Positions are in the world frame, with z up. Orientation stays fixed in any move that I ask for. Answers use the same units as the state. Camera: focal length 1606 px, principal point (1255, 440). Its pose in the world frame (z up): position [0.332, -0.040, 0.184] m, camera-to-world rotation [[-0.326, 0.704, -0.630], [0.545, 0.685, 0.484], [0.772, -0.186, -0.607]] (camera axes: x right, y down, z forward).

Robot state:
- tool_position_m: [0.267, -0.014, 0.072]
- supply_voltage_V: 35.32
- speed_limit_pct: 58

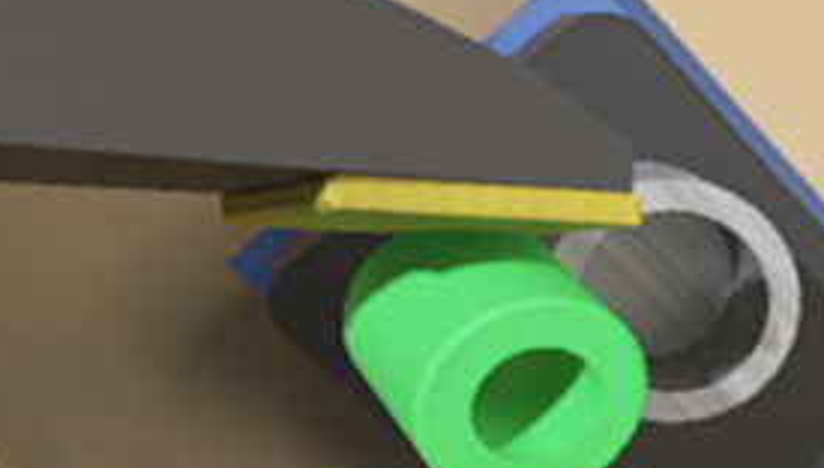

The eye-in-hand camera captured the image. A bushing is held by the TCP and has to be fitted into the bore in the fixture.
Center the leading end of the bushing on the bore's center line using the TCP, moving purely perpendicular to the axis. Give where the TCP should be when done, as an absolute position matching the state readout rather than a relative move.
[0.257, -0.001, 0.079]
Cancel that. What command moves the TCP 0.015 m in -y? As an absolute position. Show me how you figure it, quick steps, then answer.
Now at [0.267, -0.014, 0.072]
Move by [0.000, -0.015, 0.000]
x: 0.267 + 0.000 = 0.267
y: -0.014 - 0.015 = -0.029
z: 0.072 + 0.000 = 0.072
Final answer: [0.267, -0.029, 0.072]
